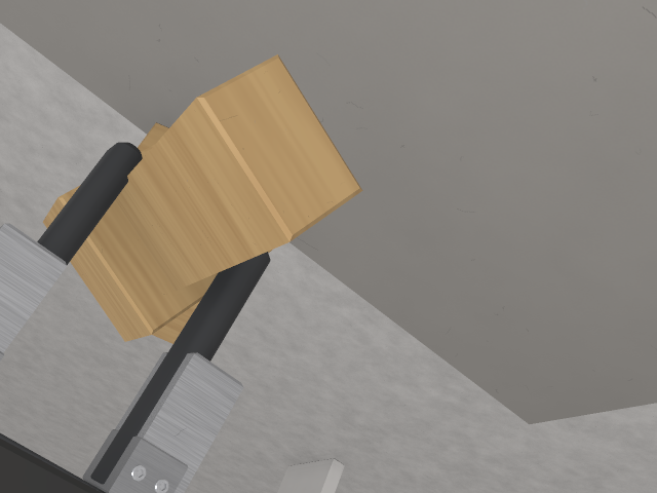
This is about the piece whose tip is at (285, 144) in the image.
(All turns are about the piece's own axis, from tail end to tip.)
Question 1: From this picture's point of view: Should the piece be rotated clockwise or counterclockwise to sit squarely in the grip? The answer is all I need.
Counterclockwise
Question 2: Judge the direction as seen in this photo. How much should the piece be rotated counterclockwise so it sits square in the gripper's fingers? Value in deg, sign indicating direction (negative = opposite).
+22
